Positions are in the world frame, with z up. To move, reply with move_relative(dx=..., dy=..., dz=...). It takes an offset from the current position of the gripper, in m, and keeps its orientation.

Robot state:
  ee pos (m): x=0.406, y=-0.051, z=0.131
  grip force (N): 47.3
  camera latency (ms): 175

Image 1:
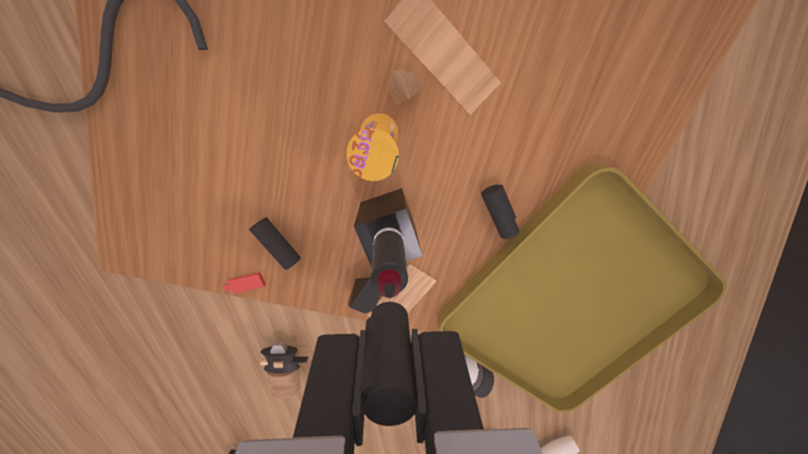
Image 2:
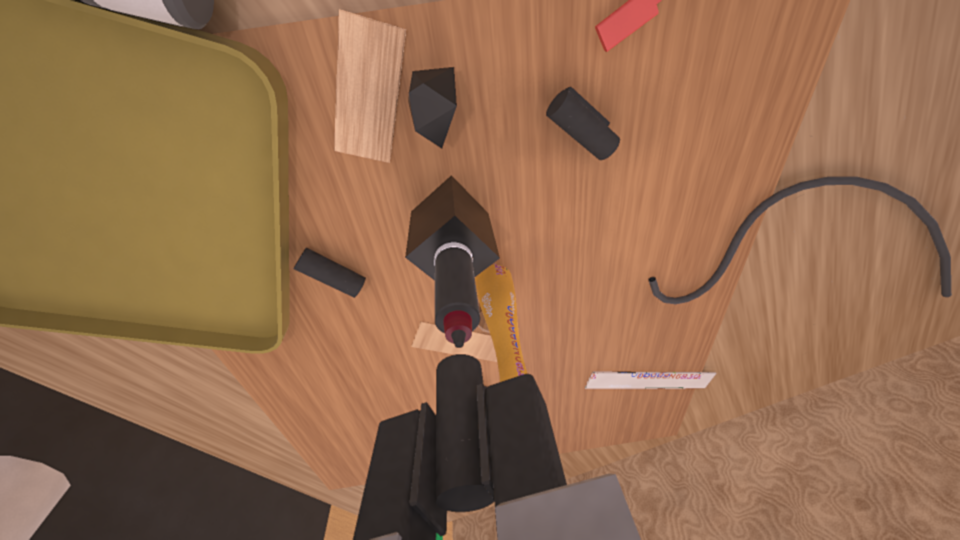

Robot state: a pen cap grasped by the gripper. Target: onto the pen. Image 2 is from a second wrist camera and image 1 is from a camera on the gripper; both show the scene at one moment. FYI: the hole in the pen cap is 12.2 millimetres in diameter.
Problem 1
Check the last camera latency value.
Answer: 175 ms
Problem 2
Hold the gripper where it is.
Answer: move_relative(dx=0.000, dy=0.000, dz=0.000)
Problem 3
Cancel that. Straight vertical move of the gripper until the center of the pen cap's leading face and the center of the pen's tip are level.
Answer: move_relative(dx=0.000, dy=0.000, dz=-0.012)
